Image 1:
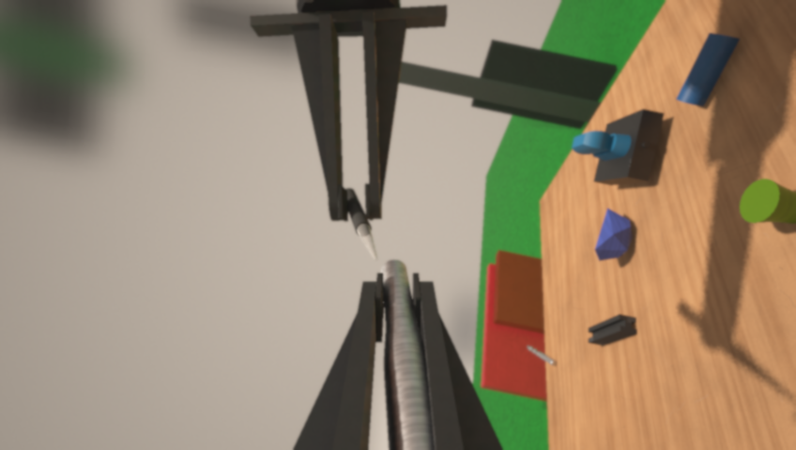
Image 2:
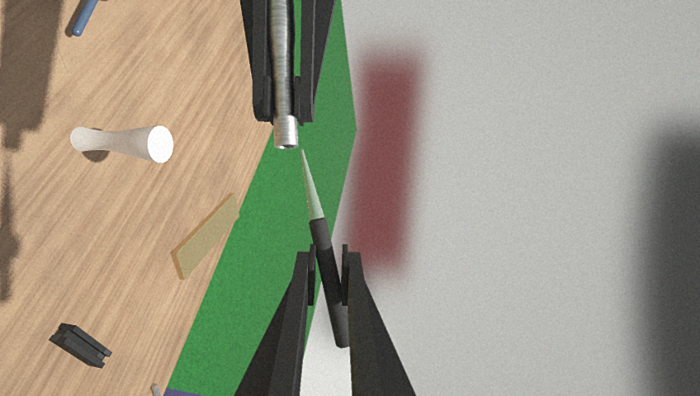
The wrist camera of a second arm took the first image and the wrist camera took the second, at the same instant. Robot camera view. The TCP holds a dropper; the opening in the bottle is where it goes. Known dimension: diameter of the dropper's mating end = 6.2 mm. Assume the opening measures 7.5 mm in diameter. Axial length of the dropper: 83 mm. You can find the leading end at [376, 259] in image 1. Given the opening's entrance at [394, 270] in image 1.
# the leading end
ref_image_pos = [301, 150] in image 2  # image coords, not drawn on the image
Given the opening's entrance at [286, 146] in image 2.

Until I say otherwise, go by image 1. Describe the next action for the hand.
Swing the dropper's rear end 9° to the right, pivoting on its leading end. Shift the dropper 6.6 mm to the right and 4.4 mm further from the camera. Then push it straight in.

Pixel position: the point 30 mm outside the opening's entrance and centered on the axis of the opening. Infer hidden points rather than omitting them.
[389, 238]

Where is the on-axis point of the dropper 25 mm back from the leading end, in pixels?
[365, 234]

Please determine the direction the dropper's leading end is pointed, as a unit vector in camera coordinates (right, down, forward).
[0.24, 0.38, -0.89]

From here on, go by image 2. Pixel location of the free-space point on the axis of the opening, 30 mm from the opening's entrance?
[290, 215]

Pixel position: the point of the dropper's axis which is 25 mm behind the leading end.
[314, 207]

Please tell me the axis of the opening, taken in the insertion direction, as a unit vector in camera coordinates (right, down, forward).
[-0.06, -1.00, 0.07]

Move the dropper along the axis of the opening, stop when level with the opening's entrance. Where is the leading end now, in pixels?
[301, 143]

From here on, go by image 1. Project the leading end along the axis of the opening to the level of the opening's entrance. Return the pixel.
[376, 262]
